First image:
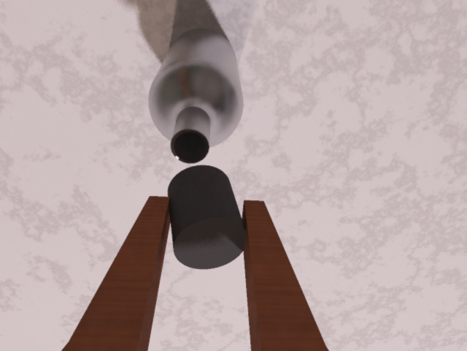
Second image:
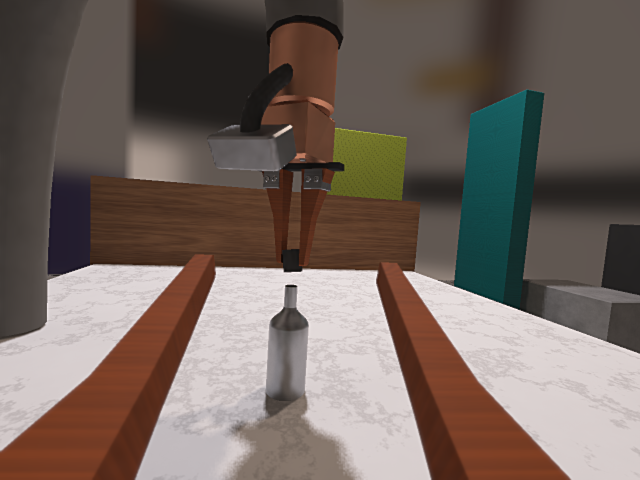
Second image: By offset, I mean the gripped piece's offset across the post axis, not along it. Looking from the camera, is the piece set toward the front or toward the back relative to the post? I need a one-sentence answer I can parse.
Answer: It is set toward the back.
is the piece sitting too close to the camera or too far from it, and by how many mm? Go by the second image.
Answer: too far from the camera, 8 mm
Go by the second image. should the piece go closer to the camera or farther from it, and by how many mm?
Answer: closer to the camera, 8 mm
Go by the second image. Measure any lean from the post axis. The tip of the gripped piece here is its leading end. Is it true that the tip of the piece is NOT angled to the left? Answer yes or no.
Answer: yes
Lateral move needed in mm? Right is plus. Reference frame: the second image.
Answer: -1 mm
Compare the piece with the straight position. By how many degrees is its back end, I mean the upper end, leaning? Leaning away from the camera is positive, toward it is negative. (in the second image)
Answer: +11°
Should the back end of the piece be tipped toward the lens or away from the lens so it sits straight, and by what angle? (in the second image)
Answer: Toward the lens, 11°
